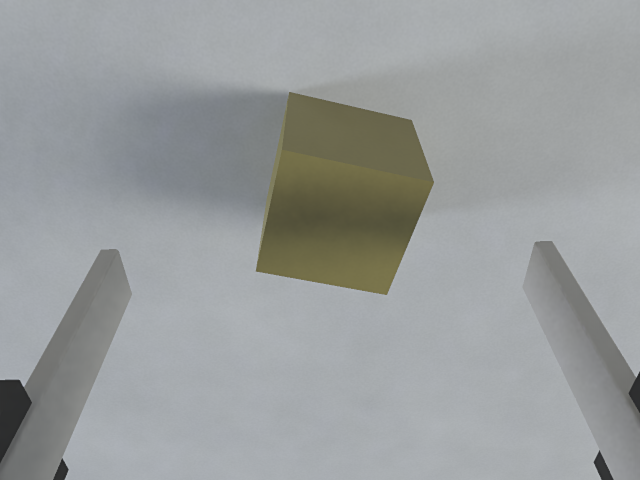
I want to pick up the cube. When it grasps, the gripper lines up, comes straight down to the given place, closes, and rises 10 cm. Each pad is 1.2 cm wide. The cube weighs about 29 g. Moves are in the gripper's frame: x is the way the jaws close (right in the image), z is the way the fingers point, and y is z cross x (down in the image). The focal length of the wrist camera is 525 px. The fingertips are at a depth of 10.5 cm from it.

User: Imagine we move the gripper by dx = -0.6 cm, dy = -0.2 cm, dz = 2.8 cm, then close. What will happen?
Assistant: It's held firmly, and lifts cleanly.

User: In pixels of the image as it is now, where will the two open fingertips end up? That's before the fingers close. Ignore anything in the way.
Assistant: (133, 191) and (464, 184)

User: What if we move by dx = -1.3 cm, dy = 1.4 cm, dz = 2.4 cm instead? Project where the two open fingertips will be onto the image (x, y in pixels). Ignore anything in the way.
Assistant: (116, 254) and (434, 249)

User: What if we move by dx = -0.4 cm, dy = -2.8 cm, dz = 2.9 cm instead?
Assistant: (116, 83) and (494, 75)

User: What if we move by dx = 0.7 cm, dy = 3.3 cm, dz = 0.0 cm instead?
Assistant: (187, 378) and (526, 373)

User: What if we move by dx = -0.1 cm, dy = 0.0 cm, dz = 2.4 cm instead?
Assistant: (151, 208) and (490, 201)

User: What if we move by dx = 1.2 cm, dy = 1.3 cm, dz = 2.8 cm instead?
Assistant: (215, 239) and (527, 233)
